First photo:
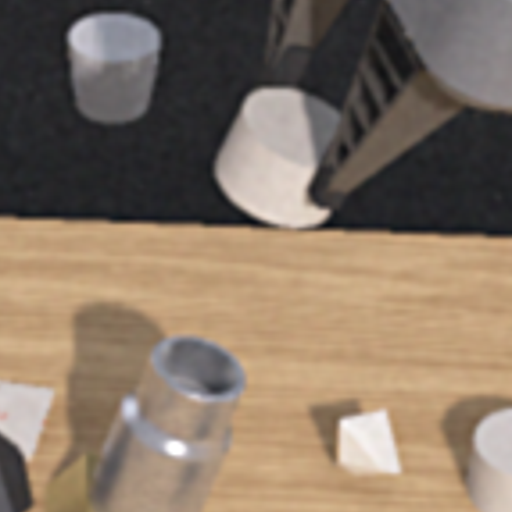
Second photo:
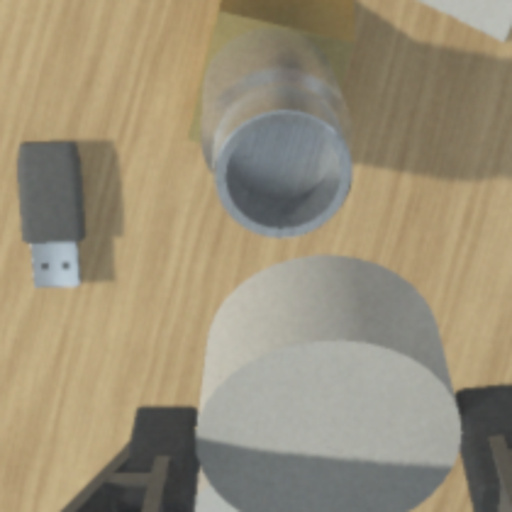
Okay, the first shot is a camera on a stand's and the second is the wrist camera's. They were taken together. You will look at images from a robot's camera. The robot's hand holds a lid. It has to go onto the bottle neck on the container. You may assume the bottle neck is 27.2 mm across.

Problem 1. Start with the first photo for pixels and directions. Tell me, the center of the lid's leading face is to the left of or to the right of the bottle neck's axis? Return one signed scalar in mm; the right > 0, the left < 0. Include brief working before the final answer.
Leading end at (273, 186), bottle neck at (200, 366)
Gap along the axis ≈ 61.2 mm
Pushed straight on, it lands at (199, 363)
Its miss has a component of 2.0 px to the left
Scale that way ≈ 3.67 px/mm
Offset = 2.0 / 3.67 = 0.5 mm
Answer: -0.5
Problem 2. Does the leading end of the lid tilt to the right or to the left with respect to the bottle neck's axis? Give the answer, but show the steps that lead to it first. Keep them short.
Leading end at (273, 186)
10 mm back along its center line: (288, 156)
If it were straight, that would be at (285, 154)
The difference has a component of 2.8 px to the right
At about 3.95 px/mm, that's 2.8 / 3.95 = 0.7 mm
Its rear end leans asin(0.7 / 10) = 4° that way, so its leading end points to the left
Answer: left
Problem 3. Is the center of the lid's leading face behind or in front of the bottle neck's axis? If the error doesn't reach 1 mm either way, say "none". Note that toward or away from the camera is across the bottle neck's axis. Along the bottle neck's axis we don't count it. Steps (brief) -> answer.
The first photo: leading end at (273, 186), bottle neck at (200, 366)
The second photo: leading end at (323, 353), bottle neck at (283, 177)
Let g be the gap along the axis, d the offset away from the first photo's camera, and s the offset to the right in the first photo
s ≈ -0.6 mm
In the first photo it looks 50.0 mm out along the axis: 0.8 g + 0.6 d = 50.0
In the second photo it looks 1.5 mm across the axis (right is positive): 0.78 d - 0.62 s = 1.5
Solving: g = 61.4 mm, d = 1.4 mm
Answer: behind
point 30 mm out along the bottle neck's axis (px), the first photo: (235, 282)
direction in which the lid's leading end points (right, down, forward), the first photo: [-0.31, 0.66, 0.68]
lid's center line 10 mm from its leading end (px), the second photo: (326, 398)
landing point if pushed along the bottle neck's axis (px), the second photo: (291, 178)
